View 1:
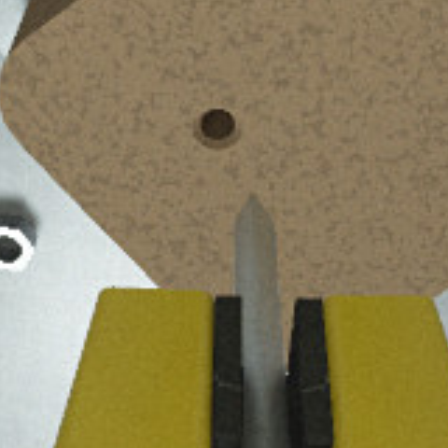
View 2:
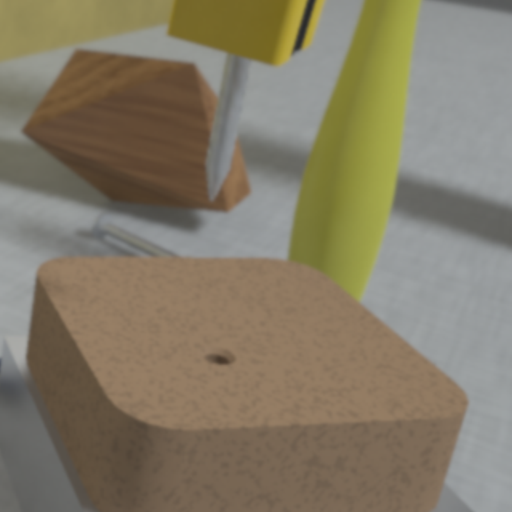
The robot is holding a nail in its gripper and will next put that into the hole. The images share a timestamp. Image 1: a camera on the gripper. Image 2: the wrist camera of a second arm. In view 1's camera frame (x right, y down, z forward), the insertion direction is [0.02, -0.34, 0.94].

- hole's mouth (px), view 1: (217, 128)
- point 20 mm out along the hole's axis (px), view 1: (217, 209)
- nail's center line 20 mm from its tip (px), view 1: (257, 306)
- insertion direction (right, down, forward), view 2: [-0.12, 0.93, 0.35]
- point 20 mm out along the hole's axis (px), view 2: (237, 256)

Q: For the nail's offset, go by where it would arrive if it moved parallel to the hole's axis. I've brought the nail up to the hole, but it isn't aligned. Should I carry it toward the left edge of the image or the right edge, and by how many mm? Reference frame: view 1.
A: The left edge, 4 mm

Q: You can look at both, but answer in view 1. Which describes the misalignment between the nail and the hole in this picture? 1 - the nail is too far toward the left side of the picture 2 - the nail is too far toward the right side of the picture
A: 2
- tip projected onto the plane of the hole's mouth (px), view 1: (246, 80)
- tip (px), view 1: (252, 194)
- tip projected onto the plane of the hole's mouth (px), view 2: (185, 336)
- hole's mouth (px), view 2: (217, 355)
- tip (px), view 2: (211, 200)

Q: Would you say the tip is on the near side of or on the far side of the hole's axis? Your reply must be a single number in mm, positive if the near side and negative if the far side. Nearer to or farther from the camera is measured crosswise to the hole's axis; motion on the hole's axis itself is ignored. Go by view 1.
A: 7

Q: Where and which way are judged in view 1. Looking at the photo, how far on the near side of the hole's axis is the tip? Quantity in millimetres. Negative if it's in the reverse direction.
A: 7

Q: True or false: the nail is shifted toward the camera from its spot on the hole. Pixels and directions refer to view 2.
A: False

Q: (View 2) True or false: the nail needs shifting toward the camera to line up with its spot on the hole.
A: True

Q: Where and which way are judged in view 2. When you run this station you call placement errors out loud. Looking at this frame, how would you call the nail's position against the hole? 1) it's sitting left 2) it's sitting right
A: 1

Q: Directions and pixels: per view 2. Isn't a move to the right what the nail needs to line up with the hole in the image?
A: Yes
